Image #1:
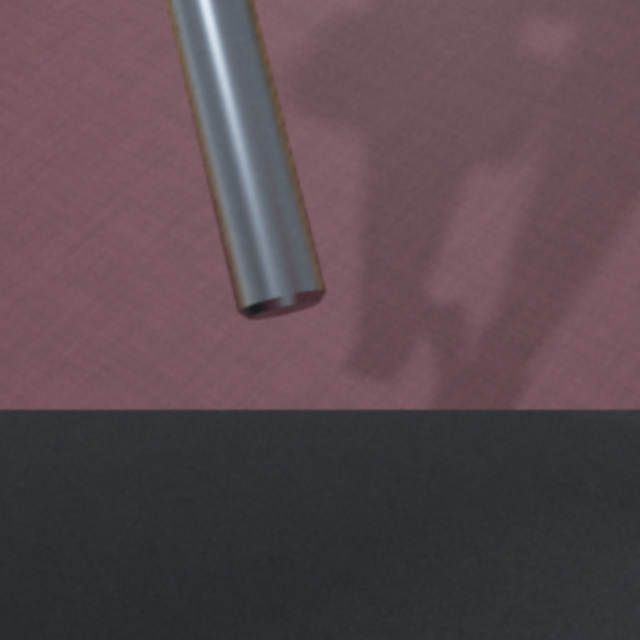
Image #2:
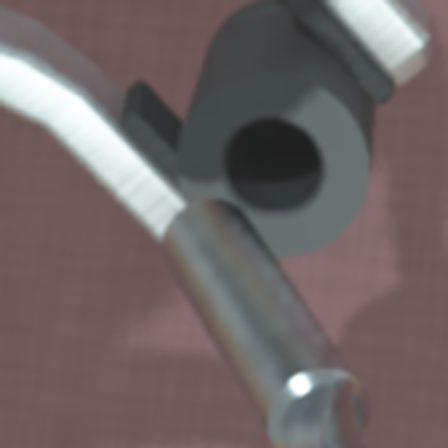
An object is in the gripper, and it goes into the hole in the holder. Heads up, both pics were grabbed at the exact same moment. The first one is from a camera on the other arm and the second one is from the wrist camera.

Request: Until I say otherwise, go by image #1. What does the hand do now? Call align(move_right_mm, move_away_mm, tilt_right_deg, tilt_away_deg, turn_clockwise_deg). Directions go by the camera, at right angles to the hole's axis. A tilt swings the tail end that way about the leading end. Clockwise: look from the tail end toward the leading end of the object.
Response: align(-4.8, 1.8, 13, -17, 0)
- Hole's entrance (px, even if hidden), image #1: [228, 444]
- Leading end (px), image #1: [284, 310]
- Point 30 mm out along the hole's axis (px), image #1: [228, 100]
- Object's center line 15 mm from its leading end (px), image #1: [244, 144]
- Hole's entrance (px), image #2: [273, 168]
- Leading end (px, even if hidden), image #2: [205, 238]
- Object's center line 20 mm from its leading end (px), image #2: [276, 349]
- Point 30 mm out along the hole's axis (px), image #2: [244, 307]
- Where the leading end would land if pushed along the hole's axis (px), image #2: [218, 185]
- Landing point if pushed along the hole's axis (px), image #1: [283, 450]
